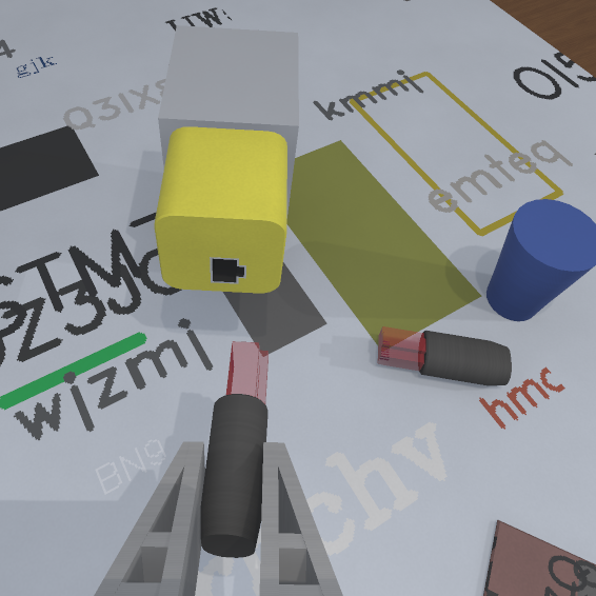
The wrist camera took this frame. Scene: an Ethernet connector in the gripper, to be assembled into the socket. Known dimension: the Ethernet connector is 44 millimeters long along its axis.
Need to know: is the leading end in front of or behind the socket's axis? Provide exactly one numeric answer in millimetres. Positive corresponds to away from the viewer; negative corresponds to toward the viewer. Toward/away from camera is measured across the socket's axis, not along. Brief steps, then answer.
Leading end at [246, 354], socket at [224, 270]
Gap along the axis ≈ 29.2 mm
Pushed straight in, it lands at [251, 258]
Its miss has a component of 14.4 px toward the viewer
Scale that way ≈ 1.96 px/mm
Offset = 14.4 / 1.96 = 7.3 mm
Answer: -7.3
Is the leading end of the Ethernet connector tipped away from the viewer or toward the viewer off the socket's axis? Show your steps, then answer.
Leading end at [246, 354]
30 mm back along its center line: [234, 474]
If it were straight, that would be at [239, 481]
The difference has a component of 5.0 px toward the viewer
At about 1.31 px/mm, that's 5.0 / 1.31 = 3.8 mm
Its back end leans asin(3.8 / 30) = 7° that way, so its leading end points away from the viewer
Answer: away
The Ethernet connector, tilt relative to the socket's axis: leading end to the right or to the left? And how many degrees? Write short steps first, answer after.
Leading end at [246, 354]
30 mm back along its center line: [234, 474]
If it were straight, that would be at [239, 481]
The difference has a component of 5.6 px to the left
At about 4.62 px/mm, that's 5.6 / 4.62 = 1.2 mm
Its back end leans asin(1.2 / 30) = 2° that way, so its leading end points to the right
Answer: right, 2 degrees
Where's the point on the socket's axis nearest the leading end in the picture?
[216, 365]
